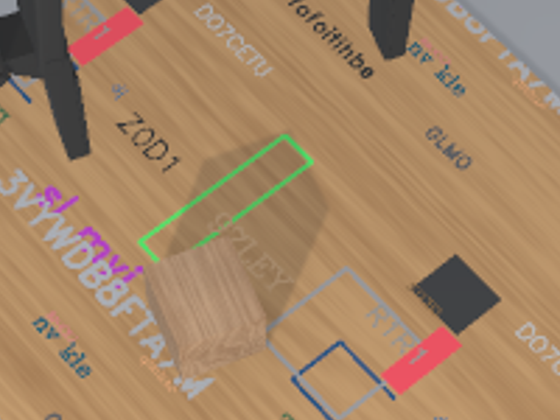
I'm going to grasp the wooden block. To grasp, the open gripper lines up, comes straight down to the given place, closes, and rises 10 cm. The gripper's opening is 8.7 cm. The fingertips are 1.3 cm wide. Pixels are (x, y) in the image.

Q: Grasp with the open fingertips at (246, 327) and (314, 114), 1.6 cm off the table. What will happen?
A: A finger hits the wooden block on the way in.
